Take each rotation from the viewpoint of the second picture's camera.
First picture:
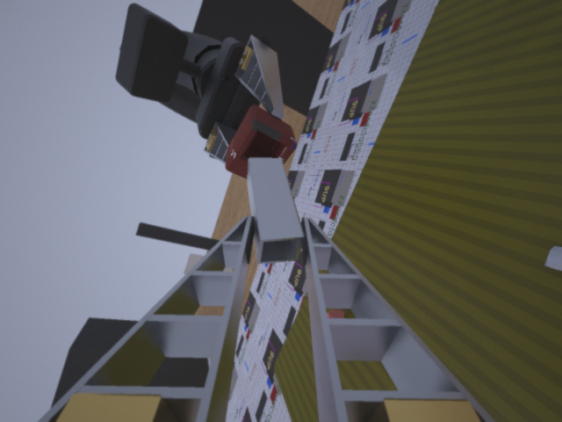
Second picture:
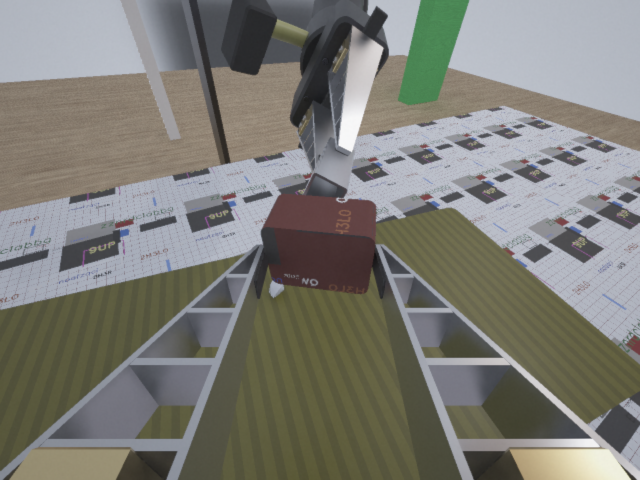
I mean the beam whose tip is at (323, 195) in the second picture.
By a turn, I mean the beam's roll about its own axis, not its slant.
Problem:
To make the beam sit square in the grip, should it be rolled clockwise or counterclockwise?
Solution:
clockwise
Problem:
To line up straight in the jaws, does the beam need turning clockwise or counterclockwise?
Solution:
clockwise
